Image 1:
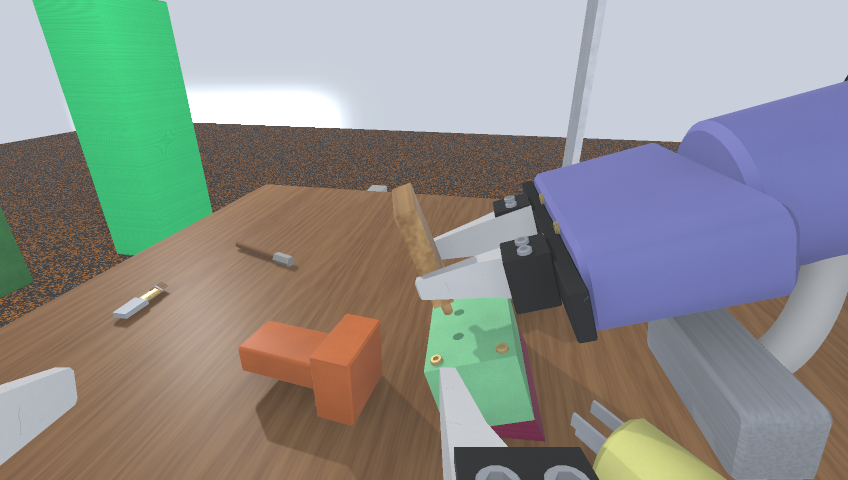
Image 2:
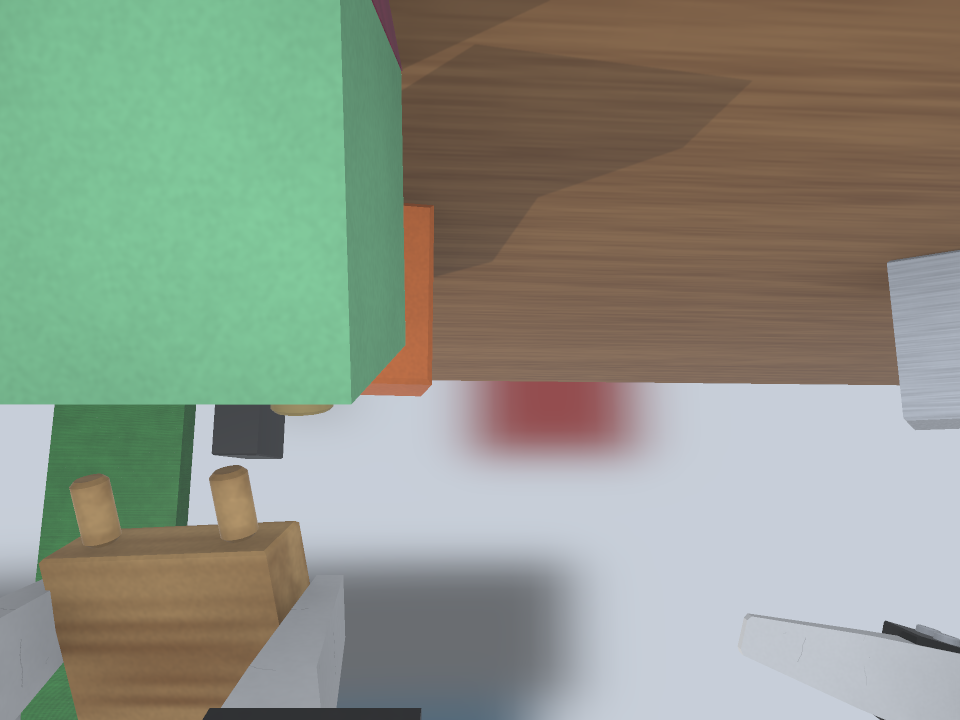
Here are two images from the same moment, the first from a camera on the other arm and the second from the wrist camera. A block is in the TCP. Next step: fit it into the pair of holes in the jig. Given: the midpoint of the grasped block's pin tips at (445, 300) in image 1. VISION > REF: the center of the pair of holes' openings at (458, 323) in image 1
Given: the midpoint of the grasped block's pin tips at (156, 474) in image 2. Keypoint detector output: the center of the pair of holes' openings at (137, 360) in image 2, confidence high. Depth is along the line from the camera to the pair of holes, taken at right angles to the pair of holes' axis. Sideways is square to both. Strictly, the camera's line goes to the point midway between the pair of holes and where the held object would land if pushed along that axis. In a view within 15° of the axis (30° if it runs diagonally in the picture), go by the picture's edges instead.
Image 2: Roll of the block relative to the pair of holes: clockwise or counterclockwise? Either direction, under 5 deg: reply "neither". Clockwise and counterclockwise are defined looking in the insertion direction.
counterclockwise
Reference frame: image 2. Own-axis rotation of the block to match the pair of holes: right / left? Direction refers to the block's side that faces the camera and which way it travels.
right
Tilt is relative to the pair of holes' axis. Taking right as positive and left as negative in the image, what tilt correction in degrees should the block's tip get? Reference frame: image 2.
7°
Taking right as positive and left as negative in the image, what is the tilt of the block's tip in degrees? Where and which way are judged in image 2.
-7°
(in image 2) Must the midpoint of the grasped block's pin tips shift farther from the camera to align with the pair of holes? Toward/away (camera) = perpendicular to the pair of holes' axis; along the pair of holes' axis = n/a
no
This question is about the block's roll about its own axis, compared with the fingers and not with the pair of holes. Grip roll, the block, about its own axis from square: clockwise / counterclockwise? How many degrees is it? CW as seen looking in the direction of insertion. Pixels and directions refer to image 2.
counterclockwise, 10 deg
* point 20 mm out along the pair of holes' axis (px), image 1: (447, 289)
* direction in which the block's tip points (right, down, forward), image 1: [0.34, 0.82, 0.46]
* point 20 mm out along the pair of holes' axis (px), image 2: (149, 520)
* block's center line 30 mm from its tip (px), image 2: (202, 687)
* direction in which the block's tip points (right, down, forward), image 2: [-0.12, -0.98, -0.18]
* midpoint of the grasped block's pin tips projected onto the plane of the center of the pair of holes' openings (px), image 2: (148, 357)
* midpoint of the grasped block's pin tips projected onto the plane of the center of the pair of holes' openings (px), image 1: (454, 324)
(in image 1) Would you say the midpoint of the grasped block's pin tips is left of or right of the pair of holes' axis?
left
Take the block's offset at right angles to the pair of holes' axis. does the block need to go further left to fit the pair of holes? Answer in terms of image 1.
no
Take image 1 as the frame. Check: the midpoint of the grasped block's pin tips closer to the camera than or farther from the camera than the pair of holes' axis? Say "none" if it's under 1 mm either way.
none
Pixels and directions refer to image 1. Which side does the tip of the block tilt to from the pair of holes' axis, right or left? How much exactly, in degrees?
right, 3 deg
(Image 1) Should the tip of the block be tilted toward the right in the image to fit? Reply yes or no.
no
